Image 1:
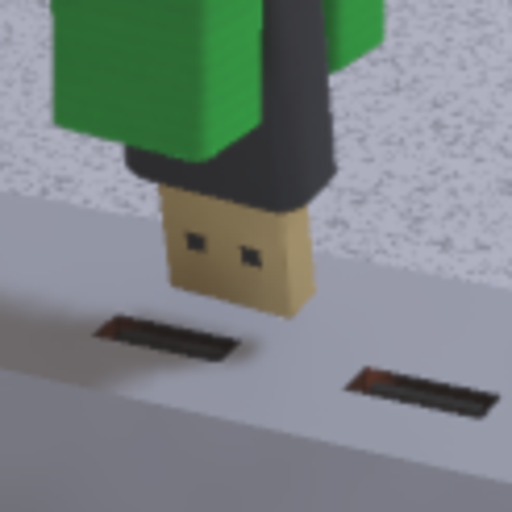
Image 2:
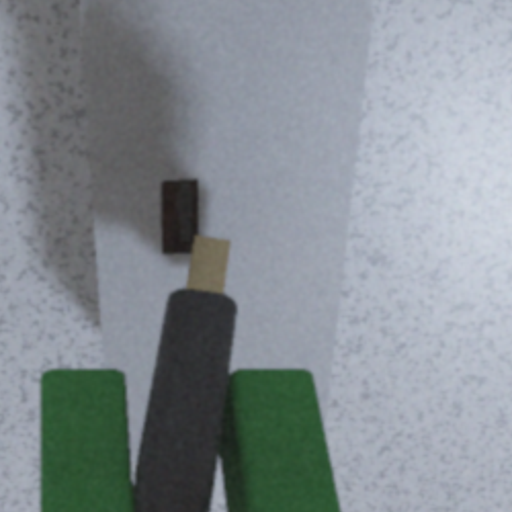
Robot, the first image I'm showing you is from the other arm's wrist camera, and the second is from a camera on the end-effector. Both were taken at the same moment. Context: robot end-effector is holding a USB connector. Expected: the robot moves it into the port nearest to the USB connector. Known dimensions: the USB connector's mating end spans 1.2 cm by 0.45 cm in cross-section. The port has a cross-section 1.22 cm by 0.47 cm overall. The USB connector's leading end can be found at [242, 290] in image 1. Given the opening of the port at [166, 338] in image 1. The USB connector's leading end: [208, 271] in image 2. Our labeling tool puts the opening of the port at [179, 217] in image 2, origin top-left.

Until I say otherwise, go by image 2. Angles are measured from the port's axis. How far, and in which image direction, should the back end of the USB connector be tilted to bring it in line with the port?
11.5° to the right

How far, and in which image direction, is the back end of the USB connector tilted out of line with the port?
11.5° to the left

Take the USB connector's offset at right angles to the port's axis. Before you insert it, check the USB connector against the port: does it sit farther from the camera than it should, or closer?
Farther

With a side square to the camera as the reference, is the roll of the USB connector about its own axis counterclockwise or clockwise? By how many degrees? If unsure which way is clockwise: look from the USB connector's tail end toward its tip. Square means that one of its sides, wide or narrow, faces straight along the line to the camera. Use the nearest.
Counterclockwise, 1.2°

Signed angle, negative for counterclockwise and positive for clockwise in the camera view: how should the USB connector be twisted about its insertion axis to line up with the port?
-4.7°

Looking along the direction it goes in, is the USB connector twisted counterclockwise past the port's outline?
No.
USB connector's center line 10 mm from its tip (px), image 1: [232, 192]
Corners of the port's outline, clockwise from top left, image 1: [90, 335], [116, 313], [243, 340], [219, 363]
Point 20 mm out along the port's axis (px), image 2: [193, 330]
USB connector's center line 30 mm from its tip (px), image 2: [179, 456]
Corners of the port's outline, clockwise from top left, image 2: [160, 180], [198, 178], [198, 253], [161, 255]
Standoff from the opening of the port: 4 mm
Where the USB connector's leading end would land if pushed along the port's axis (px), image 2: [205, 249]
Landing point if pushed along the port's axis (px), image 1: [243, 335]

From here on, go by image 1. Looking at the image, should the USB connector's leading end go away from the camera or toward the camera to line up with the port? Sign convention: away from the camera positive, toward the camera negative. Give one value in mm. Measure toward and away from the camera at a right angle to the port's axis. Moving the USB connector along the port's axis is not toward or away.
0

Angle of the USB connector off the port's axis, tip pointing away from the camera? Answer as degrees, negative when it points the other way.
+10.5

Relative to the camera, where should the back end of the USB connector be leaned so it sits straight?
Away from the camera
